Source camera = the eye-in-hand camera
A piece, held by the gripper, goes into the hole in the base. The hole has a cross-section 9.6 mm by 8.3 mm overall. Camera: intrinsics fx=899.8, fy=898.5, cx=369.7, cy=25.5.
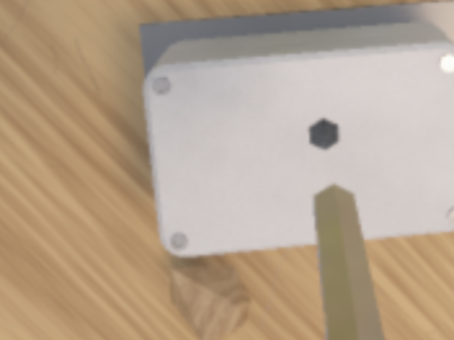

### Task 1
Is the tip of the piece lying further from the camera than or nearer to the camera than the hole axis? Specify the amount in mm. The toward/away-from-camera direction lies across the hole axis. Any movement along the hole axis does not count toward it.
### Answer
nearer, 6 mm

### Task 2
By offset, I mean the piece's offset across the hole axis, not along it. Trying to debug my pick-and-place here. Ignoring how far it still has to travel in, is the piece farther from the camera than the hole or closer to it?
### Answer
Closer

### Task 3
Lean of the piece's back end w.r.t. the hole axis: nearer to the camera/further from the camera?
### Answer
further

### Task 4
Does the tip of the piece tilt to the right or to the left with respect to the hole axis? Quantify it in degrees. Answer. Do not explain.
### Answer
left, 1°

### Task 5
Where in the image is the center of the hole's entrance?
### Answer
(324, 134)

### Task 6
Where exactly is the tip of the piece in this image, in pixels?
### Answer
(333, 203)

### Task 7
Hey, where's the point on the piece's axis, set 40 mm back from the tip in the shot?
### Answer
(349, 307)

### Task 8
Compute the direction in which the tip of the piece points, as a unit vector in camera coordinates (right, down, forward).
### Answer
[-0.10, -0.21, 0.97]

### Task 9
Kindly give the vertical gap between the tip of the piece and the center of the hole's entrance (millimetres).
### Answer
68 mm

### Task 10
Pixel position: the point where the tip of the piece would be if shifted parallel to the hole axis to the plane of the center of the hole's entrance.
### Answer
(324, 114)
